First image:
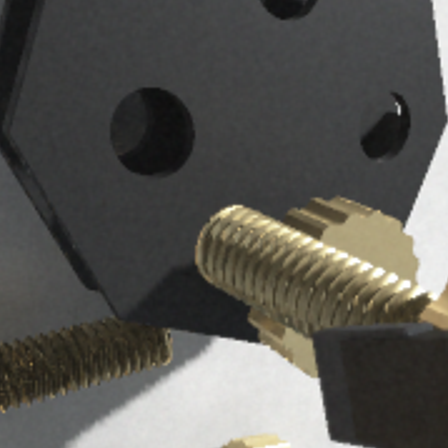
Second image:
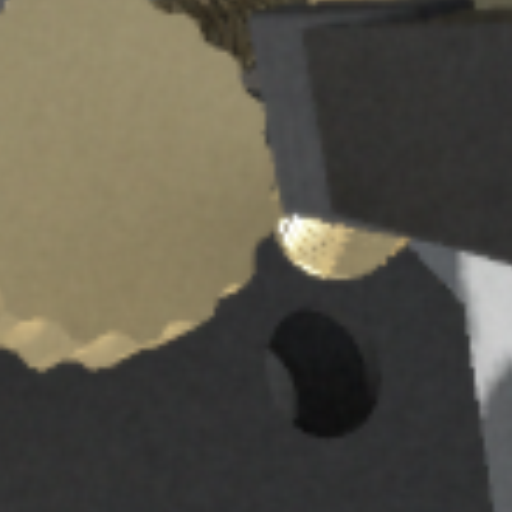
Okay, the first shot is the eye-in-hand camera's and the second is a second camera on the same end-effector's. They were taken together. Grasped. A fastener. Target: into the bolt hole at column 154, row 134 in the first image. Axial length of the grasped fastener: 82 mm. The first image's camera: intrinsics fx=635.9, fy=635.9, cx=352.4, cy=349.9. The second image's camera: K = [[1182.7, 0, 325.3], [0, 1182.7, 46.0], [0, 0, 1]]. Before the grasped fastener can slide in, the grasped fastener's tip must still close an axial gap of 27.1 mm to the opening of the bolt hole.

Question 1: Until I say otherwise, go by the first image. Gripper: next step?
Tilt the fastener's back end 12° toward the viewer, pivoting on its leading end. Shift the fastener 15.9 mm toward the top of the picture and 14.2 mm toward the viewer. Then slide it straight in.
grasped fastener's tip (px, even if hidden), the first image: (228, 245)
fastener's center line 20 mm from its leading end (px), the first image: (287, 275)
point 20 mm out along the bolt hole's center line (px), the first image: (191, 149)
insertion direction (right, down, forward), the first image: [-0.63, -0.39, 0.67]
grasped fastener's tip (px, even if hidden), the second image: (332, 215)
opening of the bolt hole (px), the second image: (324, 369)
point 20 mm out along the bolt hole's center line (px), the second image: (390, 345)
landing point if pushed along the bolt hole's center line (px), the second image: (249, 262)
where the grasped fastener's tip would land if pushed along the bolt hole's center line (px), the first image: (176, 215)
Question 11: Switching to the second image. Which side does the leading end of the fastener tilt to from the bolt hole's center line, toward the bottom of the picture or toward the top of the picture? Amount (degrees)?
5° down
